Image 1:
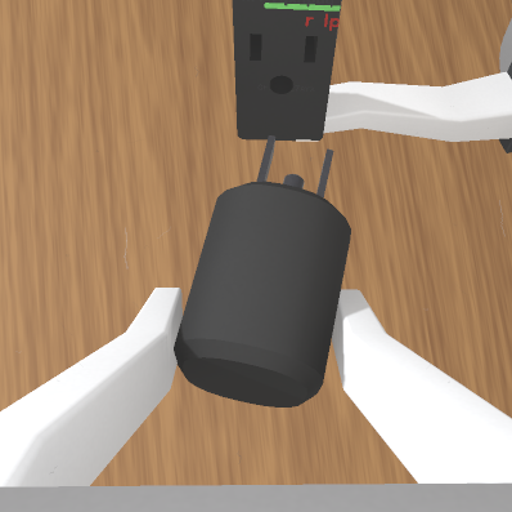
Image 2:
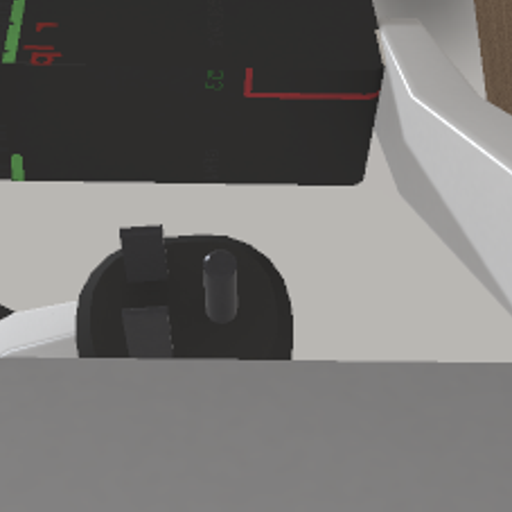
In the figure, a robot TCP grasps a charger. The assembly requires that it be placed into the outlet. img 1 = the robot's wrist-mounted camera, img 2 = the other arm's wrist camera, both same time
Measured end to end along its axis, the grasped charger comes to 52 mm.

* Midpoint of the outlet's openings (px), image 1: (282, 66)
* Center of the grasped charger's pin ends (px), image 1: (297, 164)
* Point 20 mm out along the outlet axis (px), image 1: (283, 131)
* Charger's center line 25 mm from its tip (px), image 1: (274, 261)
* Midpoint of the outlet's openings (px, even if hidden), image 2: (155, 114)
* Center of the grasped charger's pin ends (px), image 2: (178, 266)
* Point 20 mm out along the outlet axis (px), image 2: (152, 219)
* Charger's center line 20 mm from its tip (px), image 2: (184, 326)
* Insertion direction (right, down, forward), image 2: [0.03, -0.78, -0.62]
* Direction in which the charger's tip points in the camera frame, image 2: [-0.04, -0.63, -0.77]
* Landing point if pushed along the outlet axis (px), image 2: (184, 133)
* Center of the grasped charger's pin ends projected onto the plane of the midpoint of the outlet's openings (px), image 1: (295, 79)

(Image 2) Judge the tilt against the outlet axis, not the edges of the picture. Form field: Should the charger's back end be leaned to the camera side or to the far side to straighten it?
The back end should be leaned 12° to the camera side.

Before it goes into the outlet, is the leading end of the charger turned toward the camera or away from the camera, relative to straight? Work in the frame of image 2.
toward

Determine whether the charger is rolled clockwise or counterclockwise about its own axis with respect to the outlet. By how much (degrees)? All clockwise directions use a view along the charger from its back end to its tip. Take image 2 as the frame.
3° clockwise

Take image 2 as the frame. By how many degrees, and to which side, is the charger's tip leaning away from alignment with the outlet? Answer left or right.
4 degrees, left

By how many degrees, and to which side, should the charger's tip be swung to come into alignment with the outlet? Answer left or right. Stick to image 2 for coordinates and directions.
4 degrees, right

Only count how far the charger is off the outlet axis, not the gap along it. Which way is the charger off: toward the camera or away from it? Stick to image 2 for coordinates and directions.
Toward the camera, 3 mm.
